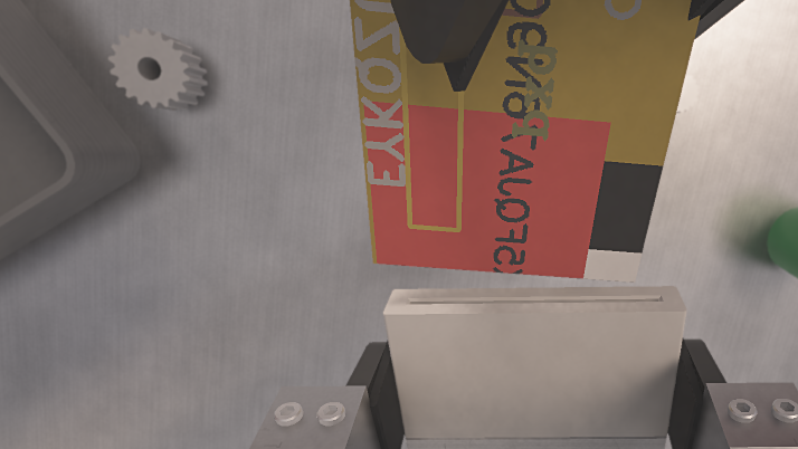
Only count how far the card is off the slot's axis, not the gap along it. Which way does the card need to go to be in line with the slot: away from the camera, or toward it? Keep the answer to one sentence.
It needs to go away from the camera.
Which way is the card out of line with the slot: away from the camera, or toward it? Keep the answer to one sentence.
It is out of line toward the camera.
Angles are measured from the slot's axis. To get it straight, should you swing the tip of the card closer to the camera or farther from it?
closer
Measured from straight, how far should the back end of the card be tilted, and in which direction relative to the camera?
5°, away from the camera
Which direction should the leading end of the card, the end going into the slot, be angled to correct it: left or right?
right
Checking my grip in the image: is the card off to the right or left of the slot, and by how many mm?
Left, 6 mm
